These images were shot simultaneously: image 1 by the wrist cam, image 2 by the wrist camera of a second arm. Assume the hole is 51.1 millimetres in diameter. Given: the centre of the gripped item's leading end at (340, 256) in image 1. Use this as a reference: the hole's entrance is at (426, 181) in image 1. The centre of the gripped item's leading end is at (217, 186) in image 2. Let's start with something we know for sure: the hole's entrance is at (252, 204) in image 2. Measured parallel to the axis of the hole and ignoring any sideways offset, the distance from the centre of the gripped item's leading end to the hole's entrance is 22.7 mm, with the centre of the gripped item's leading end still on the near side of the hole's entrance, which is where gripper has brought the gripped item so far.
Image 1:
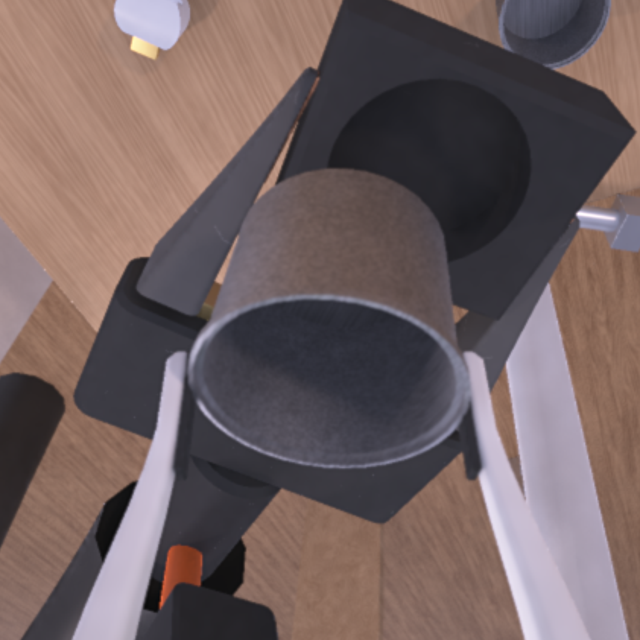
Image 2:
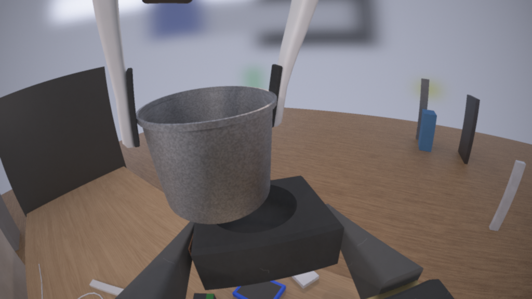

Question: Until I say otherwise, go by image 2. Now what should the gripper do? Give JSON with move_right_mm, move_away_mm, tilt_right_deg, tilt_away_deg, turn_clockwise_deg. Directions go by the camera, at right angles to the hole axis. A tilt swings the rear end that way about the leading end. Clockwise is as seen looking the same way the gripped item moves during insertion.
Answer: {"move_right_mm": 16.5, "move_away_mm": 15.5, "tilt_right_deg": -1, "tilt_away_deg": 9, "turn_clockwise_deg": 0}
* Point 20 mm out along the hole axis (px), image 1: (433, 221)
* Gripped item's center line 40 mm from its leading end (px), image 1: (326, 391)
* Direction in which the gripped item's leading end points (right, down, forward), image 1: [0.10, -0.74, 0.66]
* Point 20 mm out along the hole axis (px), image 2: (249, 173)
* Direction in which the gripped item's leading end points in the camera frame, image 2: [0.02, 0.89, 0.45]
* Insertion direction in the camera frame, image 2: [0.07, 0.94, 0.32]
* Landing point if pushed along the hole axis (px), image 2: (225, 224)
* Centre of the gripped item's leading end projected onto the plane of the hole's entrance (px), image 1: (342, 210)
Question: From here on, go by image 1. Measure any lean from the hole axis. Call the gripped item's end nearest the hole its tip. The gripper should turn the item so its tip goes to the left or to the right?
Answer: So the tip goes to the left.
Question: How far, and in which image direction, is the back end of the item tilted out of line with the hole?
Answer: 3° to the left
